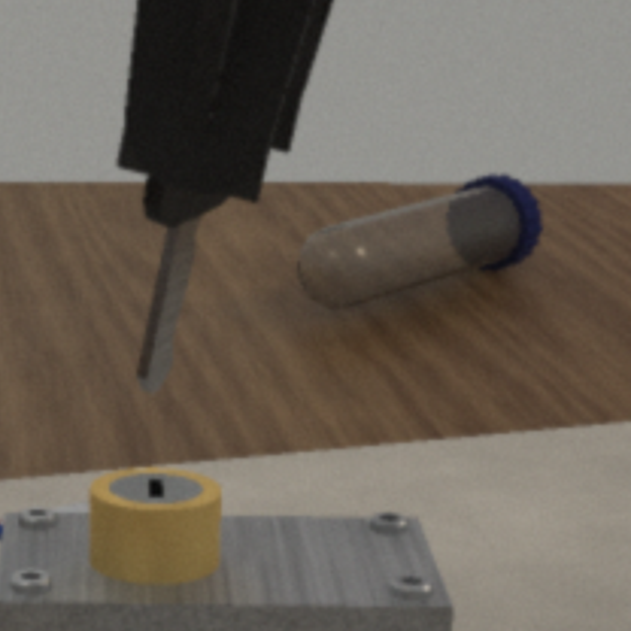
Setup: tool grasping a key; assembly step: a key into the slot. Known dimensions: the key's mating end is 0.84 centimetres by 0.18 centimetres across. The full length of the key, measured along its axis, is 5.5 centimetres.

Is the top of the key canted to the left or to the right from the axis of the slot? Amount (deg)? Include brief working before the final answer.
Leading end at (150, 389)
20 mm back along its center line: (177, 264)
If it were straight, that would be at (153, 257)
The difference has a component of 24.0 px to the right
At about 6.86 px/mm, that's 24.0 / 6.86 = 3.5 mm
Its top leans asin(3.5 / 20) = 10° that way, so its leading end points to the left
=> 10° right
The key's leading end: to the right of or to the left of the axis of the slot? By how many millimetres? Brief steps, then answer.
Leading end at (150, 389), slot at (155, 488)
Gap along the axis ≈ 16.3 mm
Pushed straight in, it lands at (148, 492)
Its miss has a component of 7.6 px to the left
Scale that way ≈ 6.57 px/mm
Offset = 7.6 / 6.57 = 1.2 mm
=> 1.2 mm left
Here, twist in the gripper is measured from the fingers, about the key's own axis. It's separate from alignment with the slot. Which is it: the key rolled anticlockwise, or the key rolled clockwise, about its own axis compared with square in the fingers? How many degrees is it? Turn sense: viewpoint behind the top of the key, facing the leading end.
15° clockwise
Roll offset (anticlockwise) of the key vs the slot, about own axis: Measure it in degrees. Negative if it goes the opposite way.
-28
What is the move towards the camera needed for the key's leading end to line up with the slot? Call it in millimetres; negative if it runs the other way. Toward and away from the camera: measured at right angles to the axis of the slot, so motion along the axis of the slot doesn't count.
-2.1
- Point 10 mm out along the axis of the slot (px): (157, 425)
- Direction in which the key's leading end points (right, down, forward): [-0.20, 0.89, 0.42]
